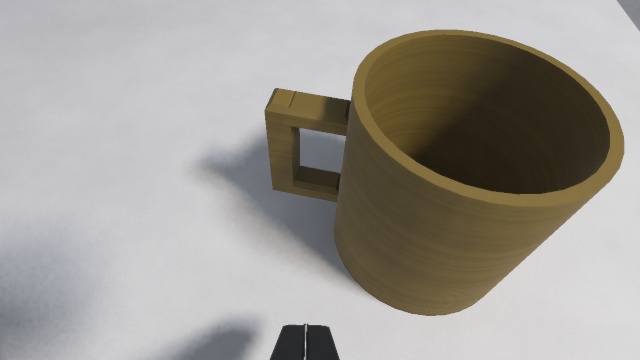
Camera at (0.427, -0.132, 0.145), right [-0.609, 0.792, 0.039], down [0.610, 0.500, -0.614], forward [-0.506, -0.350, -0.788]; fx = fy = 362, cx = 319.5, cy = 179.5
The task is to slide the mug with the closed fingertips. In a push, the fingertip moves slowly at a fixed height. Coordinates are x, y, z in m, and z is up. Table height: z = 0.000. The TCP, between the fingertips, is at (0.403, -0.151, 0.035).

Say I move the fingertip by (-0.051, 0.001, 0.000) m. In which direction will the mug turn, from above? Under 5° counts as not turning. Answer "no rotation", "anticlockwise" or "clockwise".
no rotation

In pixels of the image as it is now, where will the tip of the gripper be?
(396, 216)

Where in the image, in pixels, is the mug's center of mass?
(421, 187)

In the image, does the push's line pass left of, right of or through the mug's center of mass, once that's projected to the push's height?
Through it

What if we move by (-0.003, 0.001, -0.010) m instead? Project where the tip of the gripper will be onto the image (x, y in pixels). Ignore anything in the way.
(313, 333)

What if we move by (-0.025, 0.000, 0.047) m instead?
(379, 176)
